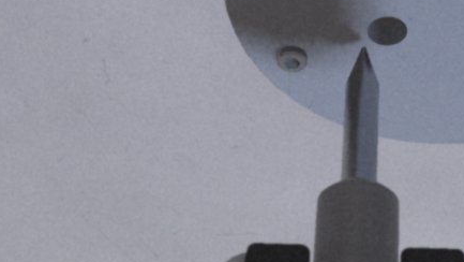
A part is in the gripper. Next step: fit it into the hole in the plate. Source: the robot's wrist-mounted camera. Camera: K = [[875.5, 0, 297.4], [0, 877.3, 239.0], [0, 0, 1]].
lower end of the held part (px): x=363, y=48
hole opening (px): x=387, y=31
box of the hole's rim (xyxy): [367, 16, 407, 45]
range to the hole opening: 16.1 cm
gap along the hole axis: 2.1 mm
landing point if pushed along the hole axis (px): x=364, y=39
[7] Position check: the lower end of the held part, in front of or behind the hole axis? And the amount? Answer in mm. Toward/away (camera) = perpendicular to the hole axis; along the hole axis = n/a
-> 2.1 mm behind
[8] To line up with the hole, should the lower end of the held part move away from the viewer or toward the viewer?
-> toward
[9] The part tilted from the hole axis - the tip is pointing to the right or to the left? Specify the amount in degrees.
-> 0°
